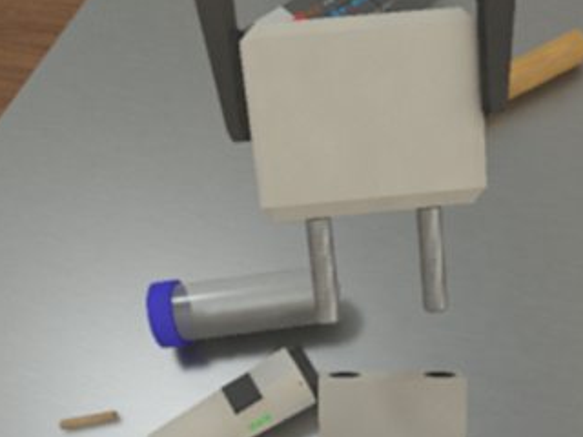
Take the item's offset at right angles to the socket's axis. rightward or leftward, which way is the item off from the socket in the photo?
leftward

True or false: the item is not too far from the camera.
True

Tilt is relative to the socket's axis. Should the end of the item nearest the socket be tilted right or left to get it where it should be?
left

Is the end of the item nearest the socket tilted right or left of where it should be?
right

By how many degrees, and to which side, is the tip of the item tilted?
5.1° to the right

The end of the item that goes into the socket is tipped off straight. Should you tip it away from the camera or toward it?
toward

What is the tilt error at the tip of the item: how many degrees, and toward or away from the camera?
4.0° away from the camera

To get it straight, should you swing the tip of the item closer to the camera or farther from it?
closer
